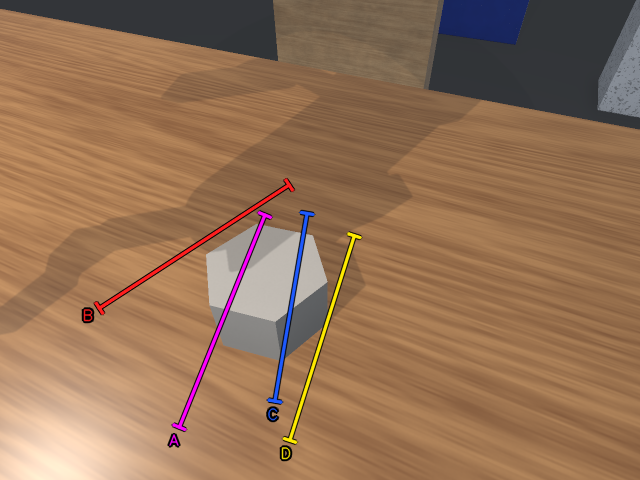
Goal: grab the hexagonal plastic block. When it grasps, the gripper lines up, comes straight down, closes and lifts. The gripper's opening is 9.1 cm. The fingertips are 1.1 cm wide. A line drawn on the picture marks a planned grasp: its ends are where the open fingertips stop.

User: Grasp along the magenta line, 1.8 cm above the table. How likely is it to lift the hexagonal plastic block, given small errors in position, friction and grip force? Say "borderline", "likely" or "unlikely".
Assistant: likely
